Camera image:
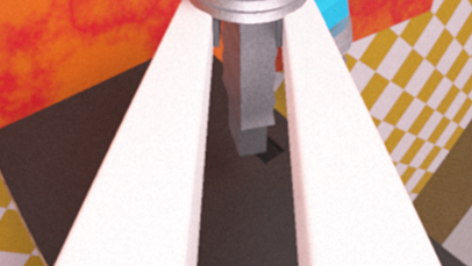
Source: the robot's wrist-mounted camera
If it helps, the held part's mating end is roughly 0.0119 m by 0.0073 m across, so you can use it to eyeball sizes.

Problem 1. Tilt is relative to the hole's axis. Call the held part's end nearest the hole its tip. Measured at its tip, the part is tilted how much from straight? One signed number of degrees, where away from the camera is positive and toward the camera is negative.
-5°

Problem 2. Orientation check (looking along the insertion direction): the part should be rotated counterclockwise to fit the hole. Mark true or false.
True

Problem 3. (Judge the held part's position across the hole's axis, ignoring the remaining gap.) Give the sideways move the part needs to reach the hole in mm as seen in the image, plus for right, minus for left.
+4.2 mm

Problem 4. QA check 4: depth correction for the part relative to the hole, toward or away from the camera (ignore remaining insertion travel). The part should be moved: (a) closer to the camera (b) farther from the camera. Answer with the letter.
b

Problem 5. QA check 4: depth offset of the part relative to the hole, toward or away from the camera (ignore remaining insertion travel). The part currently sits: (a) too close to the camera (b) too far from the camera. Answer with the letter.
a

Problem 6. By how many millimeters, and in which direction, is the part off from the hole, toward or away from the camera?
11.6 mm toward the camera

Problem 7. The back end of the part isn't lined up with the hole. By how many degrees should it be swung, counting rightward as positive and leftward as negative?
-3°

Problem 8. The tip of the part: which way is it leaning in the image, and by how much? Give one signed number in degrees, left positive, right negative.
3°
